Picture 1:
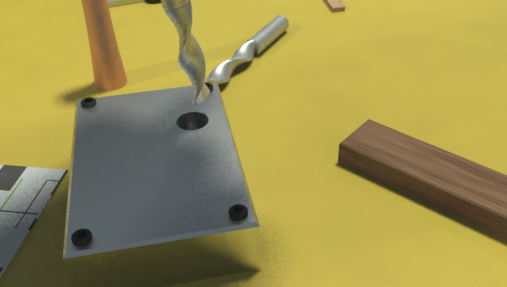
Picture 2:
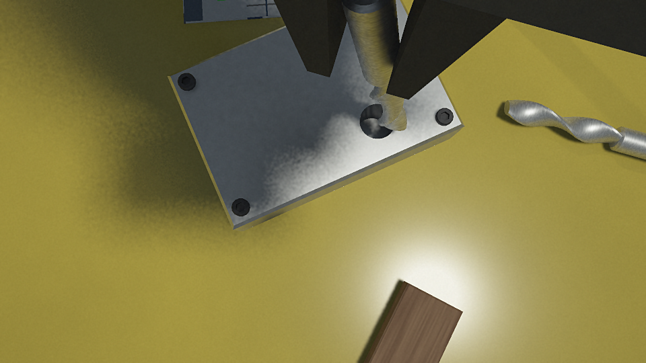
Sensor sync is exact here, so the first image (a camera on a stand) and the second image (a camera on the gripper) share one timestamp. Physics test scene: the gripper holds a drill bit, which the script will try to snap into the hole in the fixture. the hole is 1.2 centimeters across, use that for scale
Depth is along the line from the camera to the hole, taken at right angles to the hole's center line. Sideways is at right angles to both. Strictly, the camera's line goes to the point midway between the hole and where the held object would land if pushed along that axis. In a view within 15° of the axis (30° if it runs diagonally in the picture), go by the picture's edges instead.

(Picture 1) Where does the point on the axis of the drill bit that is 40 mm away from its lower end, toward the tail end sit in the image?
(176, 4)

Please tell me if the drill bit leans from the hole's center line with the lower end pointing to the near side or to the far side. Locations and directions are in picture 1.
Far side

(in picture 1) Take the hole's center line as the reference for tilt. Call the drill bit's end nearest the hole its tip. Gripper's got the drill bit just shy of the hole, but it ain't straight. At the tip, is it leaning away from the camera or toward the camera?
Away

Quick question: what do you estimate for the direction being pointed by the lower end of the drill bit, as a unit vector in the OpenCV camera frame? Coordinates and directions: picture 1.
[0.13, 0.67, 0.73]

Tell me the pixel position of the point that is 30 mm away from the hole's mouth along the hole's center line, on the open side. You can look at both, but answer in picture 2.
(389, 92)

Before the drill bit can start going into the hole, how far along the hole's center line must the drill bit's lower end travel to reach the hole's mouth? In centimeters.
0.85 cm

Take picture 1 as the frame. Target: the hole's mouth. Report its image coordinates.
(192, 120)

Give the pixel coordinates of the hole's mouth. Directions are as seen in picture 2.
(377, 121)

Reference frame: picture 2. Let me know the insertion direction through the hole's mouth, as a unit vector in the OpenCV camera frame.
[-0.01, 0.12, 0.99]

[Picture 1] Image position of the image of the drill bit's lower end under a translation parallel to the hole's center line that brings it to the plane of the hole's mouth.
(203, 116)

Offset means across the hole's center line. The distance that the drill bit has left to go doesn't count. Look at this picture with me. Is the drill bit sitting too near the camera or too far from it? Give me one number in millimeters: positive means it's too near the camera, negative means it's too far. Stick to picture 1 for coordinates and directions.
-2.6 mm

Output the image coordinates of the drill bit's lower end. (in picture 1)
(201, 97)

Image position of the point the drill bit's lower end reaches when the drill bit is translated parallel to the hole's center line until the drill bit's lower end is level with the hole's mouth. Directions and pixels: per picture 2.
(389, 129)

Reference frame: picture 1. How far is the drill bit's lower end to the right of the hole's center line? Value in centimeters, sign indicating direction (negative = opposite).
0.41

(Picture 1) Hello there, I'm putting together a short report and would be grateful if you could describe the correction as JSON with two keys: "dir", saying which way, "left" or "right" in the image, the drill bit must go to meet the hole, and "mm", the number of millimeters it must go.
{"dir": "left", "mm": 4.1}

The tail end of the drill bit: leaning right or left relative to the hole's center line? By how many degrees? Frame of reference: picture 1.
Left, 7°

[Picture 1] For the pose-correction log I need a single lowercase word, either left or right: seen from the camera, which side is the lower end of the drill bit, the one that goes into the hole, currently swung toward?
right

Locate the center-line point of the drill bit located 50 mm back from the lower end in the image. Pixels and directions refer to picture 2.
(378, 52)

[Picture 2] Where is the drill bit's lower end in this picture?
(392, 123)

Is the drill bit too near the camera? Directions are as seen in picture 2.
Yes

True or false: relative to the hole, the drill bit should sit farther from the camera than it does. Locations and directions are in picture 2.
True
